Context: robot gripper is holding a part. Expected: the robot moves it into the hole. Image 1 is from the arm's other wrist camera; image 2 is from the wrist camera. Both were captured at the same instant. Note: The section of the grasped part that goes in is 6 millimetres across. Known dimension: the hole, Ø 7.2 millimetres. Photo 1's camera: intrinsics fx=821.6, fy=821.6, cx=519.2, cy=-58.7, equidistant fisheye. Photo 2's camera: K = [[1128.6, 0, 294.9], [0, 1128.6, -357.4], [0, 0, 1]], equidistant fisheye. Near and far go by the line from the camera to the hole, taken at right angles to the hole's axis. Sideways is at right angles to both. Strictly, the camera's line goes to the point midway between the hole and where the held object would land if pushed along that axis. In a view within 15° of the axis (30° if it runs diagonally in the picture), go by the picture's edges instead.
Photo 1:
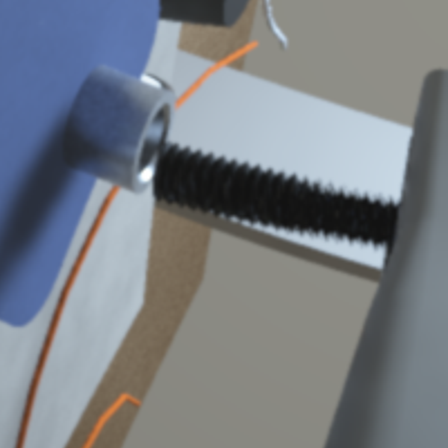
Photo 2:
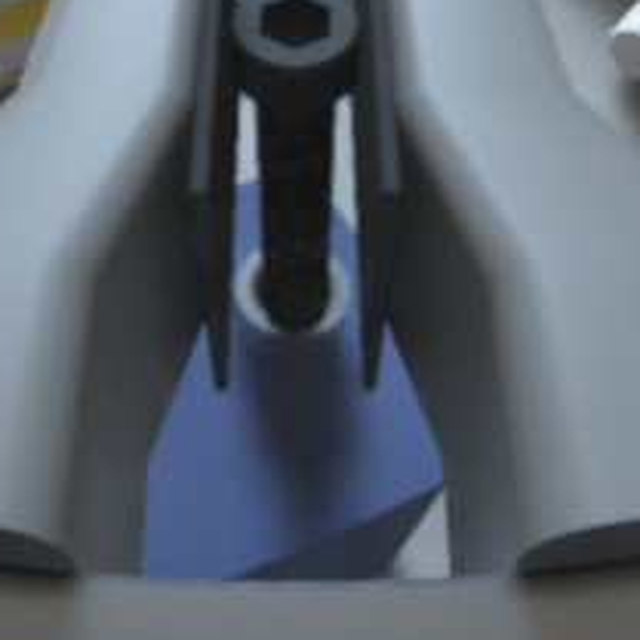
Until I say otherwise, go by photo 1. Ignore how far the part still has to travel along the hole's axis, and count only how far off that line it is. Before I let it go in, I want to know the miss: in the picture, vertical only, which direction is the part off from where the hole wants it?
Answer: Down
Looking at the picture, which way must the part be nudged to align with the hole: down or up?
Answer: Up
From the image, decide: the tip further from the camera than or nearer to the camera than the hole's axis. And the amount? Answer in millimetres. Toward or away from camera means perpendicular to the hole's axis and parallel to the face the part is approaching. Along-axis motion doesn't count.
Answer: Nearer, 2.0 mm
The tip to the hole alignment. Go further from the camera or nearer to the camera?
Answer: Further
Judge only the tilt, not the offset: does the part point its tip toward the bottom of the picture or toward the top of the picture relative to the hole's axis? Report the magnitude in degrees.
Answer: Down, 5°
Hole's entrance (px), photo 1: (154, 142)
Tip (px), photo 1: (161, 170)
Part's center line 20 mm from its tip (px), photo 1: (367, 220)
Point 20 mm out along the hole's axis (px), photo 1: (349, 211)
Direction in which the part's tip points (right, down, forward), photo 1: [-0.97, -0.22, -0.11]
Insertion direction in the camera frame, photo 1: [-0.95, -0.31, -0.09]
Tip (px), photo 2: (295, 307)
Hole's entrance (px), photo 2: (293, 288)
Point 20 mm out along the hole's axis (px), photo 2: (312, 178)
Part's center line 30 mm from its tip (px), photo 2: (295, 104)
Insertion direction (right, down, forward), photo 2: [-0.08, 0.86, 0.51]
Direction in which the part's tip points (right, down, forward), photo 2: [0.00, 0.89, 0.46]
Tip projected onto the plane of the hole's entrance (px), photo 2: (293, 316)
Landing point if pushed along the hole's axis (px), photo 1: (142, 163)
